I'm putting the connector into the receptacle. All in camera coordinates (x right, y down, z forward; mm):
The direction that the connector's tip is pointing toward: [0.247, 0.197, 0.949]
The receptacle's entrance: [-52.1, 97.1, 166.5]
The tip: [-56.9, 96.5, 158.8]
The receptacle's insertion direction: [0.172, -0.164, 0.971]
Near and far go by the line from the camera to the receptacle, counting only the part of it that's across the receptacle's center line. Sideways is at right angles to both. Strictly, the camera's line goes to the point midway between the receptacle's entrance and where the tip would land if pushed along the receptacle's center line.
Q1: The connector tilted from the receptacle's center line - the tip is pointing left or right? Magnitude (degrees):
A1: Right, 15 deg

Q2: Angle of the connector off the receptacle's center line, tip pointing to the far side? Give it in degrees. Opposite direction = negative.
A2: +15

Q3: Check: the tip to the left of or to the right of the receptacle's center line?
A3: Left
